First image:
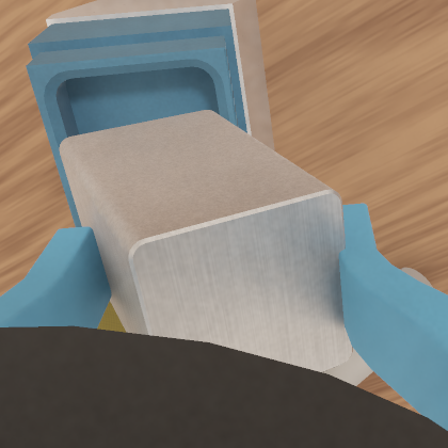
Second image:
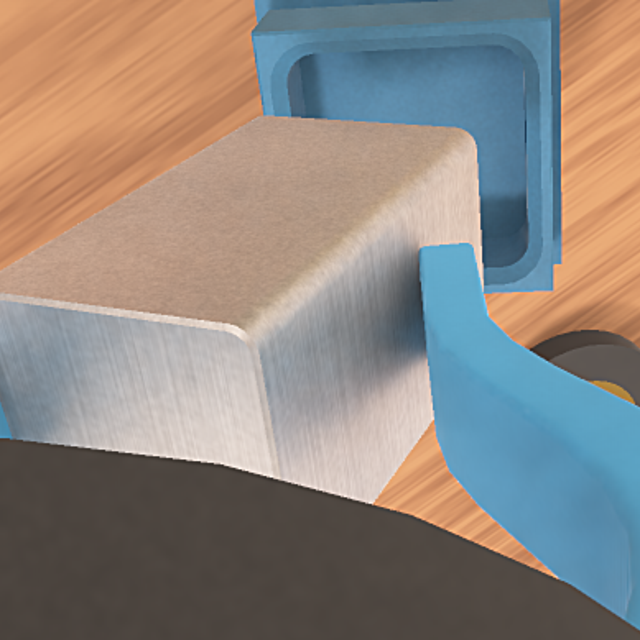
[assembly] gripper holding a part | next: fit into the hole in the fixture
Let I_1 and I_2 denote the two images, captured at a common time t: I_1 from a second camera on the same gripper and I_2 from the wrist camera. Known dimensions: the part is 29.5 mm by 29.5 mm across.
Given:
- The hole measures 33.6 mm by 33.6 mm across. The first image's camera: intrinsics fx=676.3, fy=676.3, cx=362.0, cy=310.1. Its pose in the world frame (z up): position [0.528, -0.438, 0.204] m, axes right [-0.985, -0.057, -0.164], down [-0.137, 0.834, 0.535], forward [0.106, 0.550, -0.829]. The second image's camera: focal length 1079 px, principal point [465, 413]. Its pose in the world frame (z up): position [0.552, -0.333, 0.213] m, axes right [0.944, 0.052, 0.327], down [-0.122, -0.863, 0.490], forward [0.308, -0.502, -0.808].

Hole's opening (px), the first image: [149, 151]
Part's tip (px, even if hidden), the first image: [157, 197]
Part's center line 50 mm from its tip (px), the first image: [256, 311]
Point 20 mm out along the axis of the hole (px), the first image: [141, 183]
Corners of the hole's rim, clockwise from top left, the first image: [48, 82], [211, 66], [235, 210], [91, 228]
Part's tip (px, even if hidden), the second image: [371, 237]
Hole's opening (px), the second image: [411, 170]
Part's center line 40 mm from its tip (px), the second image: [195, 399]
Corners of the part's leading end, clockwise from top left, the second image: [252, 117], [473, 131], [484, 352], [286, 325]
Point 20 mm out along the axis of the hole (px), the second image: [401, 223]
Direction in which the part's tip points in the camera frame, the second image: [0.35, -0.52, 0.78]
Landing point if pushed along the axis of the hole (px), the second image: [388, 165]
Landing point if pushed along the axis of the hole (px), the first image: [164, 153]
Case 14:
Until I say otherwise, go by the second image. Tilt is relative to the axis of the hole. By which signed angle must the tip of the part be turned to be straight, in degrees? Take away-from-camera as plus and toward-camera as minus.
+5.6°
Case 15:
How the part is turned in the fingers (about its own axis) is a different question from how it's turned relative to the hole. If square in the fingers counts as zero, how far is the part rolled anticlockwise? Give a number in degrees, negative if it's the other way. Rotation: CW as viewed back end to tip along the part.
0.0
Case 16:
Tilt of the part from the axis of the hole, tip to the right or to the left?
Right
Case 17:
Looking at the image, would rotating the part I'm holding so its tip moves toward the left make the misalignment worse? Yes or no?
No
